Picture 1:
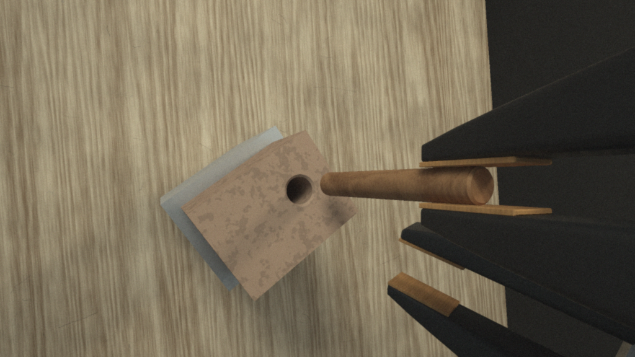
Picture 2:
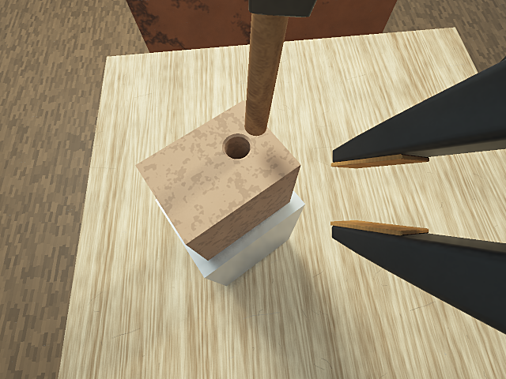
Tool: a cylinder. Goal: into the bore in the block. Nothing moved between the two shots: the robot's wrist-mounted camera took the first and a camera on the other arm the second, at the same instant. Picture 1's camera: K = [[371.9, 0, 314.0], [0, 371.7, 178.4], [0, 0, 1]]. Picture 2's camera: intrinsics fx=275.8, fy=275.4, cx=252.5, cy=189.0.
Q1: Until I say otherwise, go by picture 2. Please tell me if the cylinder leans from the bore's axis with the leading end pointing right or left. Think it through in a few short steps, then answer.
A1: Leading end at (255, 127)
50 mm back along its center line: (266, 43)
If it were straight, that would be at (252, 42)
The difference has a component of 13.4 px right
At about 2.93 px/mm, that's 13.4 / 2.93 = 4.6 mm
Its back end leans asin(4.6 / 50) = 5° that way, so its leading end points left
Answer: left

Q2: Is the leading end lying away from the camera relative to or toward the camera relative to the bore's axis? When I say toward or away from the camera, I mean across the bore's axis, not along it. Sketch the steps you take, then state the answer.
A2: Picture 2: leading end at (255, 127), bore at (237, 146)
Picture 1: leading end at (329, 184), bore at (300, 190)
Let g be the gap along the axis, d the offset away from picture 2's camera, and s the offset to the right in picture 2
s ≈ 10.6 mm
In picture 2 it looks 8.3 mm out along the axis: 0.51 g + 0.86 d - 0.06 s = 8.3
In picture 1 it looks -3.9 mm across the axis (down is positive): -0.99 d - 0.14 s = -3.9
Solving: g = 13.4 mm, d = 2.4 mm
Answer: away
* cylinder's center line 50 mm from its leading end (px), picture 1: (396, 184)
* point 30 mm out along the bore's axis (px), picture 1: (324, 191)
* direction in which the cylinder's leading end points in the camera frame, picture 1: [-0.47, 0.01, 0.88]
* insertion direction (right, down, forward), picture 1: [-0.38, 0.01, 0.92]
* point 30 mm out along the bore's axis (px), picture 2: (232, 112)
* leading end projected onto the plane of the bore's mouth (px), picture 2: (255, 141)
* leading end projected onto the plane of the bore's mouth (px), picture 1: (318, 184)

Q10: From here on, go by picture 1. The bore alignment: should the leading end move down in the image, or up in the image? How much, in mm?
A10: down, 3.6 mm

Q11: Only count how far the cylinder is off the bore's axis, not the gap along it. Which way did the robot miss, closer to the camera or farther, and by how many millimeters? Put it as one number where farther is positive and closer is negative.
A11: +10.2 mm

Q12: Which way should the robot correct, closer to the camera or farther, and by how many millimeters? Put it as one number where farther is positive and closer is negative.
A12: -10.2 mm
